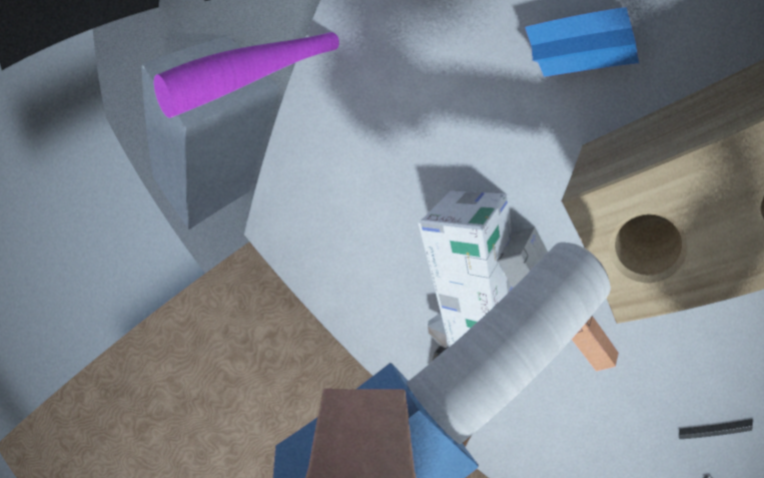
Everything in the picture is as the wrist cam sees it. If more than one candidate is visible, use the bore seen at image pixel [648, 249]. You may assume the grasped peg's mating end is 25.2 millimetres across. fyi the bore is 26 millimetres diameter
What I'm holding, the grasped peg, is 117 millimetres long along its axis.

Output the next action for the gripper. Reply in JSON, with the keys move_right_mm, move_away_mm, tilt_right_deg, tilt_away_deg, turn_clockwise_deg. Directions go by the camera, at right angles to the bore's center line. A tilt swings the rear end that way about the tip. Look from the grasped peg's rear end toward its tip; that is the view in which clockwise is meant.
{"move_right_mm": 22.3, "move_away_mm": -1.2, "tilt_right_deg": 25, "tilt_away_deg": -17, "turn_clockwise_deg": 0}
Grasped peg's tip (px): (583, 267)
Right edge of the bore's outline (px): (681, 254)
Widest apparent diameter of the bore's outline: 68 px
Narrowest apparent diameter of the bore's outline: 61 px
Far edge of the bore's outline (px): (642, 278)
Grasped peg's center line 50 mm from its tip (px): (476, 376)
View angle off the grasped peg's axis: 62°
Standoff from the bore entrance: 0.0140 m
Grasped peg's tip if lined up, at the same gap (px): (646, 274)
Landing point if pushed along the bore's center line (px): (590, 243)
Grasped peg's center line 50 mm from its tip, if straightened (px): (538, 392)
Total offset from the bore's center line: 0.0223 m
